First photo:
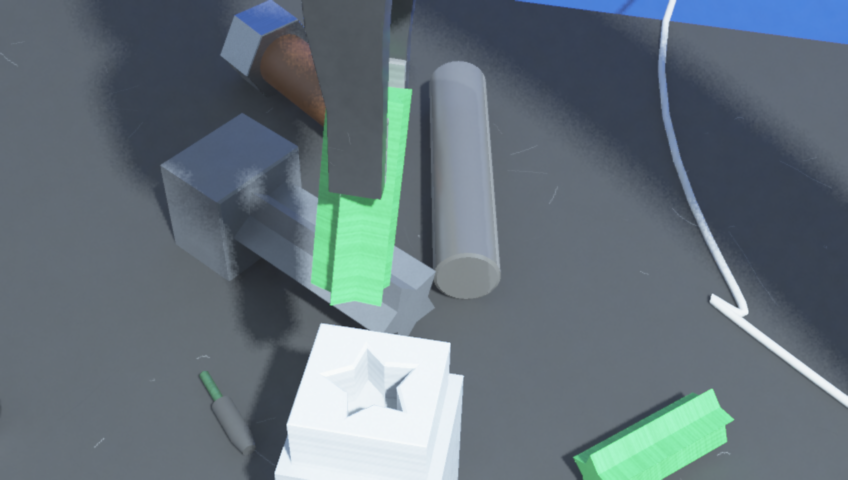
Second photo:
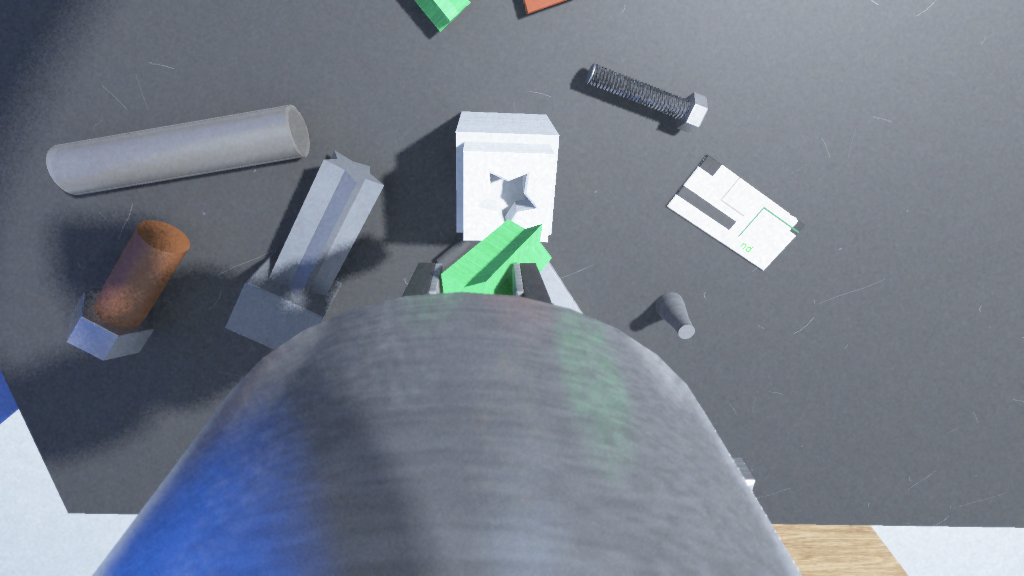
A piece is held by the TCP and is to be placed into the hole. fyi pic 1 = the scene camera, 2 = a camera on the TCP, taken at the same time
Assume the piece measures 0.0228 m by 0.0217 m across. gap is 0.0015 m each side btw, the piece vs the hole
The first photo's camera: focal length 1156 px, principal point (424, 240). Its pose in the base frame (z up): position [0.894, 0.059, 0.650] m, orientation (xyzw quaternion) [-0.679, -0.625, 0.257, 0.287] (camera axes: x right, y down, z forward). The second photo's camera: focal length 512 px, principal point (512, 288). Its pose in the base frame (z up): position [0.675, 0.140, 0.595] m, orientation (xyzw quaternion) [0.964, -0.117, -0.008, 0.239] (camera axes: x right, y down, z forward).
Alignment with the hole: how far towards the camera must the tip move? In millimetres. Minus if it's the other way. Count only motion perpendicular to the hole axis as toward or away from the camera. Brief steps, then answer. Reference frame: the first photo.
The first photo: tip at (351, 289), hole at (371, 381)
The second photo: tip at (524, 244), hole at (507, 199)
Let g be the gap along the axis, d the offset away from the first photo's camera, and s the offset to the right in the first photo
s ≈ -4.6 mm
In the first photo it looks 26.2 mm out along the axis: 0.62 g + 0.78 d + 0.01 s = 26.2
In the second photo it looks 4.8 mm across the axis (right is positive): -0.99 d - 0.12 s = 4.8
Solving: g = 47.7 mm, d = -4.3 mm
So: -4.3
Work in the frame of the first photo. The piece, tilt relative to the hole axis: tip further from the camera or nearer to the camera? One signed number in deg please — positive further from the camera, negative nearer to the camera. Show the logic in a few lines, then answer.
Tip at (351, 289)
20 mm back along its center line: (358, 225)
If it were straight, that would be at (349, 240)
The difference has a component of 17.5 px further from the camera
At about 2.53 px/mm, that's 17.5 / 2.53 = 6.9 mm
Its back end leans asin(6.9 / 20) = 20° that way, so its tip points nearer to the camera
So: -20
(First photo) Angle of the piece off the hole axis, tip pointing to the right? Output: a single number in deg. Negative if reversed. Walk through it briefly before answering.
Tip at (351, 289)
20 mm back along its center line: (358, 225)
If it were straight, that would be at (349, 240)
The difference has a component of 9.4 px to the right
At about 3.64 px/mm, that's 9.4 / 3.64 = 2.6 mm
Its back end leans asin(2.6 / 20) = 7° that way, so its tip points to the left
So: -7
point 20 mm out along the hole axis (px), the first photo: (369, 340)
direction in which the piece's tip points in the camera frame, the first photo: [-0.11, 0.91, 0.40]
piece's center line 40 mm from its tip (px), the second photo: (487, 283)
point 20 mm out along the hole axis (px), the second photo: (508, 213)
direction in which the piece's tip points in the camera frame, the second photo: [0.33, -0.39, 0.86]
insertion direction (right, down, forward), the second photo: [-0.04, -0.46, 0.89]
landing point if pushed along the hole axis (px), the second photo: (518, 206)
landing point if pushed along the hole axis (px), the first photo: (356, 393)
